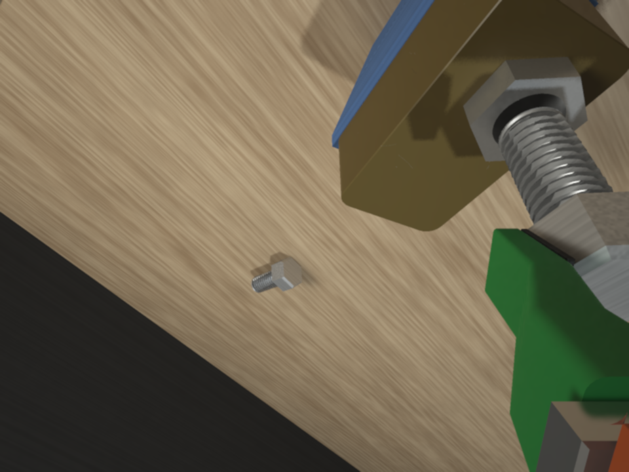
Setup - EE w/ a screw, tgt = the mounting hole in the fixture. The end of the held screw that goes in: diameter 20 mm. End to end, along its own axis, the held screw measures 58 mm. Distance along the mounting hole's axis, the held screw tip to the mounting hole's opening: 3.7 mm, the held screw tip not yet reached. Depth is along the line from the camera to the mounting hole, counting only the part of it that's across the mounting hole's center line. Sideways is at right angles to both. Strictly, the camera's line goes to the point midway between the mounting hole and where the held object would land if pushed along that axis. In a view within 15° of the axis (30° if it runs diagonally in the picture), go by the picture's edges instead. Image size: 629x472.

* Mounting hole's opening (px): (528, 123)
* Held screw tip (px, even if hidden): (530, 133)
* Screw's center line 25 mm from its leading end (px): (561, 189)
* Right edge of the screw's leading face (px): (562, 117)
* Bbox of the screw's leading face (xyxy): [500, 107, 563, 156]
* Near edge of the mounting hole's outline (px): (517, 100)
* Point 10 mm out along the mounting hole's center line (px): (538, 144)
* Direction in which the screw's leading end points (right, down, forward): [0.00, -0.77, 0.63]
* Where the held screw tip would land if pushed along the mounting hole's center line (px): (527, 125)
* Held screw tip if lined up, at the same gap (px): (532, 130)
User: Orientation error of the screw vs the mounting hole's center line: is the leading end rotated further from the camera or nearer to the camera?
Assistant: Further
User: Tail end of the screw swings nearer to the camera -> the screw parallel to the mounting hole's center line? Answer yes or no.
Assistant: No
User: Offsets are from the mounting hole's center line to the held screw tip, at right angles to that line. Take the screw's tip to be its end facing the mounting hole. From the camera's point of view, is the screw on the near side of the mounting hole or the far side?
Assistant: The far side.
